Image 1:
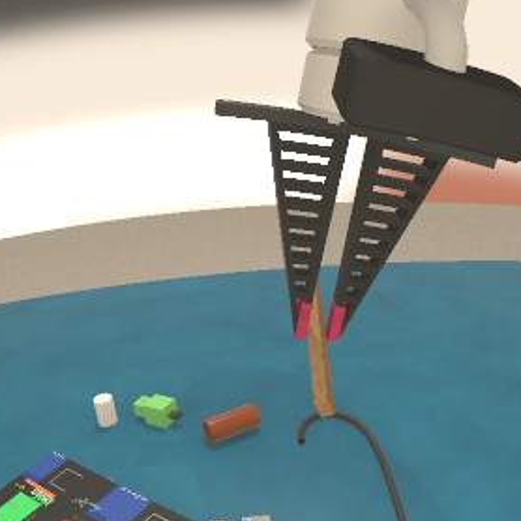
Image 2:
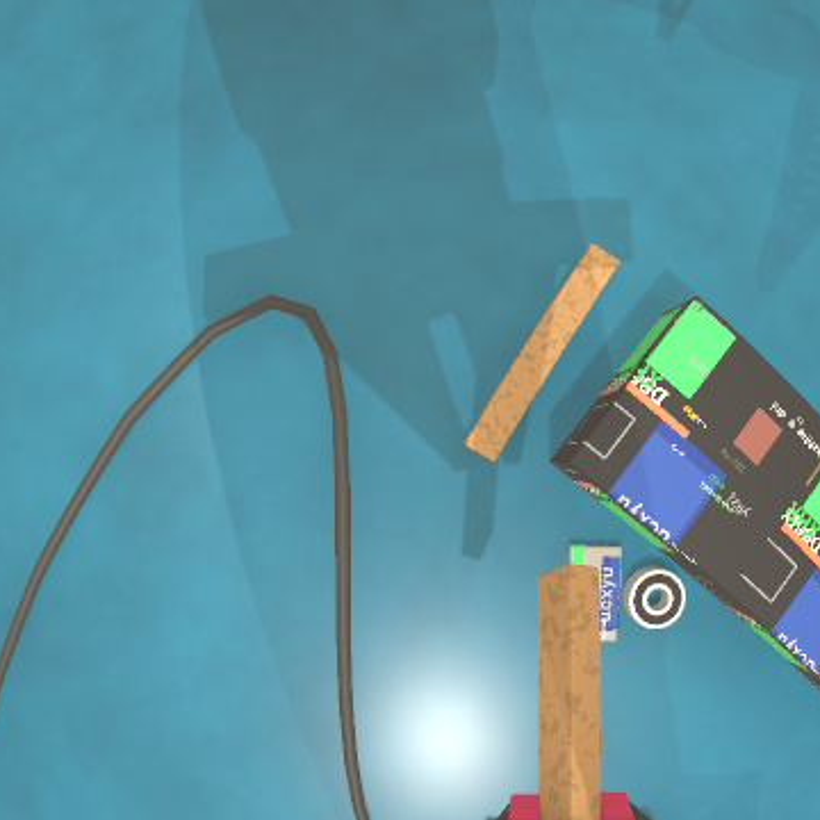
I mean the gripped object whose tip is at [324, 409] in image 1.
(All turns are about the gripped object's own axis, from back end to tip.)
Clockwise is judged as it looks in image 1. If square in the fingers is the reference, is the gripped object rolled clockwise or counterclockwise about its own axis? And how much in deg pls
counterclockwise, 31 degrees
